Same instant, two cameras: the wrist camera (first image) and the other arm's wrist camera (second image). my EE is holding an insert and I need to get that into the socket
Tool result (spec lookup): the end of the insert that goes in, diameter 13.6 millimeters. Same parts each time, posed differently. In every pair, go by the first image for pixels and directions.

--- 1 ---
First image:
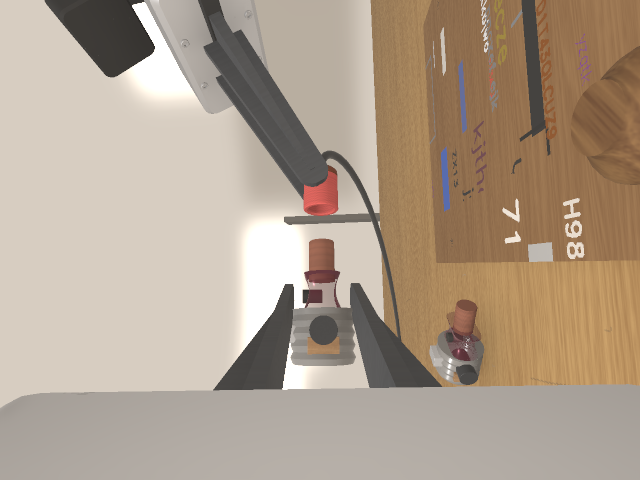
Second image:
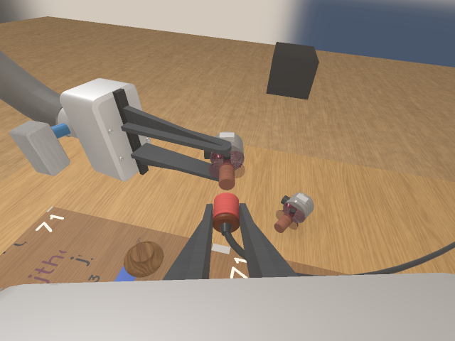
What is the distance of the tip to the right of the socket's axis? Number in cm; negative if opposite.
0.00
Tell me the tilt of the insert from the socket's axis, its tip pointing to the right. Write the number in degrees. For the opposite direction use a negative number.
0.0
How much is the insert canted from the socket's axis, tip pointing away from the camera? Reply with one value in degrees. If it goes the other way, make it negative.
0.0

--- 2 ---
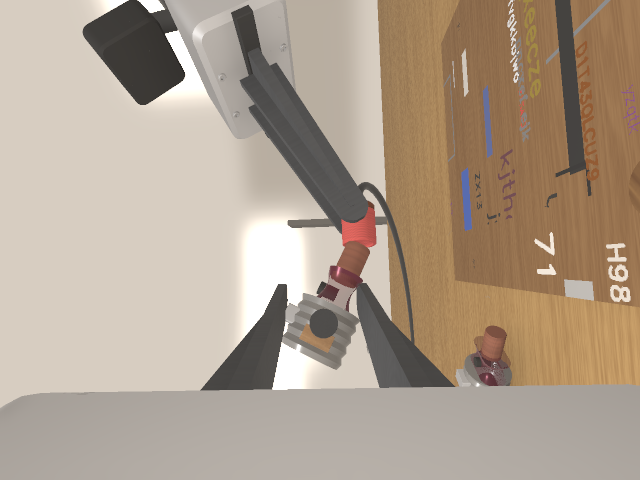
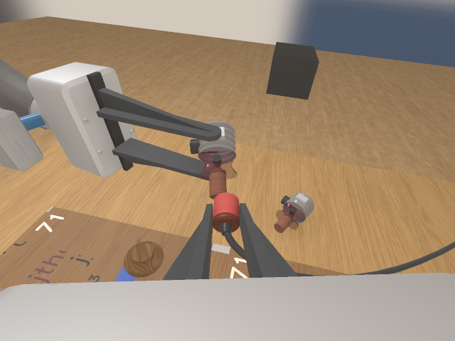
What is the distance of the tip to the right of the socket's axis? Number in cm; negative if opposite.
-0.04
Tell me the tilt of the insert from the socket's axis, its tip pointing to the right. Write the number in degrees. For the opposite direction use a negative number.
25.5
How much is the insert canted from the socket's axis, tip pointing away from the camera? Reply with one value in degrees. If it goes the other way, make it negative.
6.2

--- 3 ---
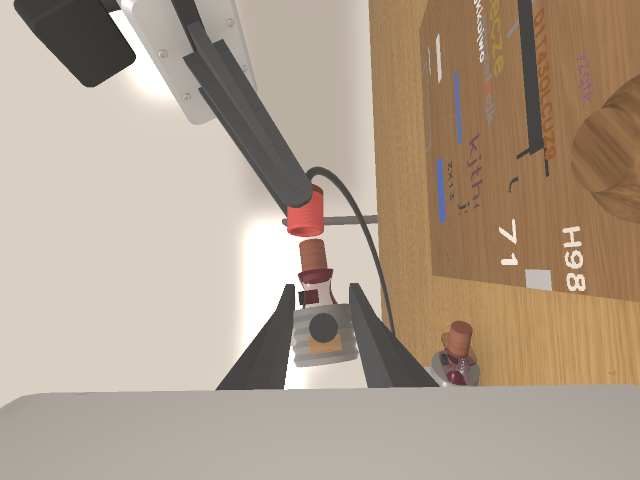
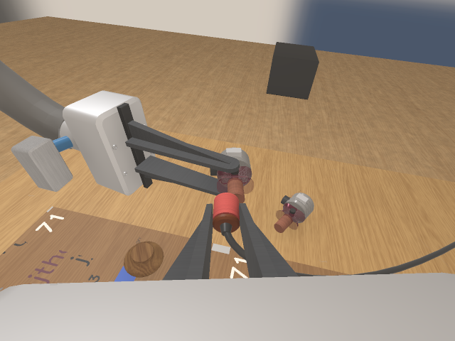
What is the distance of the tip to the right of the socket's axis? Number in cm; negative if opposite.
0.31
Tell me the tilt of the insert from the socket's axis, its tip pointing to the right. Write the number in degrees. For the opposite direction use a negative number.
-6.8
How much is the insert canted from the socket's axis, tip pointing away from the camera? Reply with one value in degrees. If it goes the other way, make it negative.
2.0

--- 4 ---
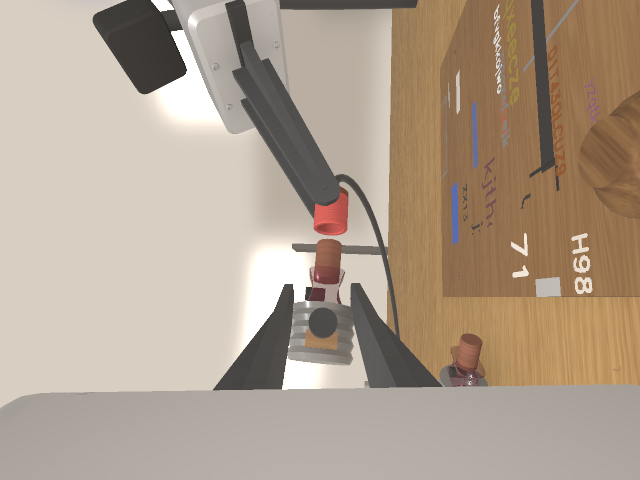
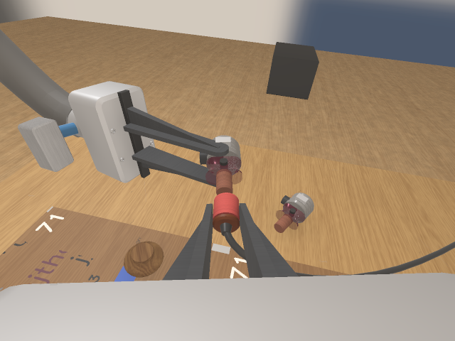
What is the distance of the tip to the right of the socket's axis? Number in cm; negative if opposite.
0.01
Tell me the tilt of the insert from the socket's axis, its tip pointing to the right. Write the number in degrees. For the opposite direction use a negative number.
1.4
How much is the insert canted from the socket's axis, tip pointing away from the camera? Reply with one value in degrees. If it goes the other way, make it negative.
1.9
